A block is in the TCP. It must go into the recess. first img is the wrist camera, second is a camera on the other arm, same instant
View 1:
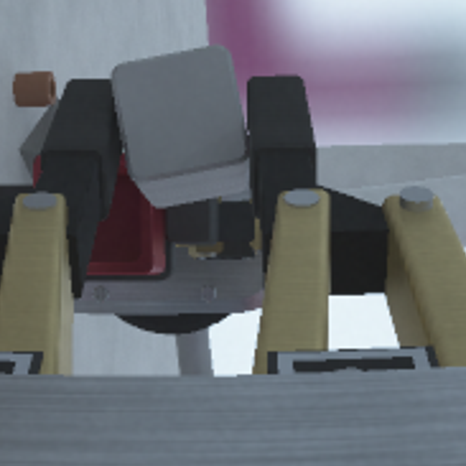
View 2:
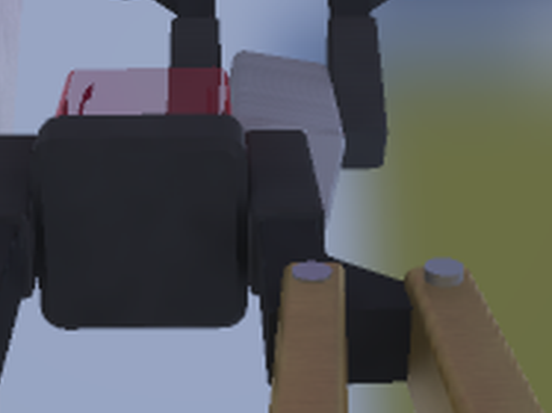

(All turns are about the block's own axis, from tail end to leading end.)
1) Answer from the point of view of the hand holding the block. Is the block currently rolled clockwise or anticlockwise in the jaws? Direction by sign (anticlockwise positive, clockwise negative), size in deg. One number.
+10

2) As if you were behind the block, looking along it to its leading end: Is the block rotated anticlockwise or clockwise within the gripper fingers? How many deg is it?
Anticlockwise, 10 degrees
